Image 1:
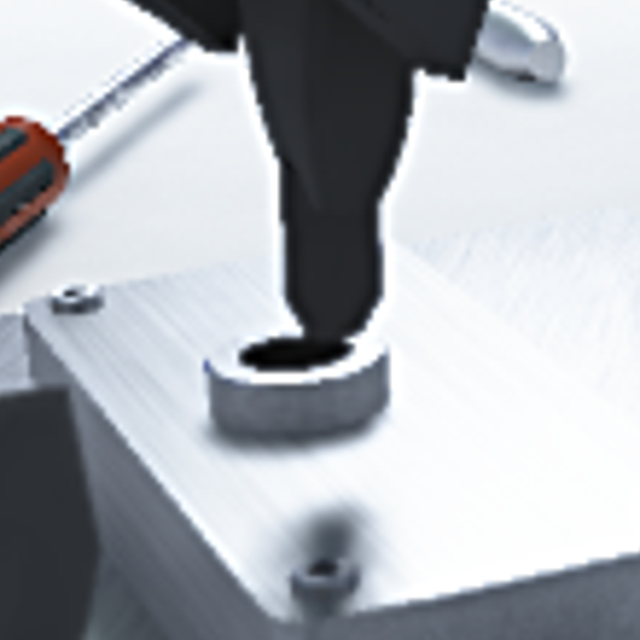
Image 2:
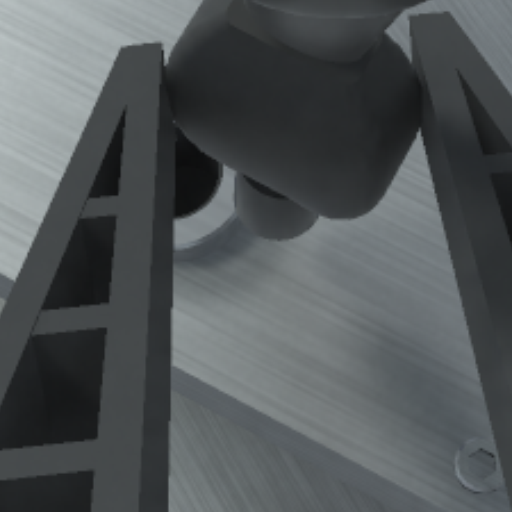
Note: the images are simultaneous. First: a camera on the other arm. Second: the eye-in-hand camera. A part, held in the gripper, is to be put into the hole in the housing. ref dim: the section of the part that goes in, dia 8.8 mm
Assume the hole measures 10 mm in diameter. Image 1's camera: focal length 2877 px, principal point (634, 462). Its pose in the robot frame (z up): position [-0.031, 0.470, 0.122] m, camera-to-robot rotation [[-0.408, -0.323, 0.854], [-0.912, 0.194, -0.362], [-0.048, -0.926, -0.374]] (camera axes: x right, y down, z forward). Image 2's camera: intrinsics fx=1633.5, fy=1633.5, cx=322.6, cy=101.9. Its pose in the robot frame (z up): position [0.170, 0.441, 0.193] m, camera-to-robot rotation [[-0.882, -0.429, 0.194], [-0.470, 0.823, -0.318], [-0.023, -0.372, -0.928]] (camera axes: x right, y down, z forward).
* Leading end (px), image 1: (333, 327)
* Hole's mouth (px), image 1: (296, 353)
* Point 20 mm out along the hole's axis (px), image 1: (275, 145)
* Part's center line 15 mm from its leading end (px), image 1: (330, 167)
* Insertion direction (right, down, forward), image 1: [0.05, 0.93, 0.37]
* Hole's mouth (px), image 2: (170, 170)
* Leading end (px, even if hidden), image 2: (276, 206)
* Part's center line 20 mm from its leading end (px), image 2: (287, 137)
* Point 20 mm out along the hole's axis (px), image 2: (147, 98)
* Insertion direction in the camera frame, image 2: [0.02, 0.37, 0.93]
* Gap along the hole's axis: 6.5 mm
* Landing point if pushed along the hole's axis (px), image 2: (280, 226)
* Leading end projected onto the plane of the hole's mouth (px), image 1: (340, 395)
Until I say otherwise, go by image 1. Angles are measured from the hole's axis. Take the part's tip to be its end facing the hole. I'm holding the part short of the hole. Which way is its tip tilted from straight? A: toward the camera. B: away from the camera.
B
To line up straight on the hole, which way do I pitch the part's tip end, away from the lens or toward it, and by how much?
Toward the lens, 4°
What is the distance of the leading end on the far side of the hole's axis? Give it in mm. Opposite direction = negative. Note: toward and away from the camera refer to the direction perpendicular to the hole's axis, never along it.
-12.6
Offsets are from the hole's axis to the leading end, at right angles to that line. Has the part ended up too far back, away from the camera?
No
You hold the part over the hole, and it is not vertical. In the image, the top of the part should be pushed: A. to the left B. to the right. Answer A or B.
A
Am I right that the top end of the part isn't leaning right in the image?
No
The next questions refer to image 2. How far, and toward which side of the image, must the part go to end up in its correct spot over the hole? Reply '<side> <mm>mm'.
left 9.6mm
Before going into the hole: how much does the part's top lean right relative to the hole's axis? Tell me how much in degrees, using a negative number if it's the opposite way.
+5
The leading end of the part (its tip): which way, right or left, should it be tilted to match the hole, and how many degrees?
Right, 5°
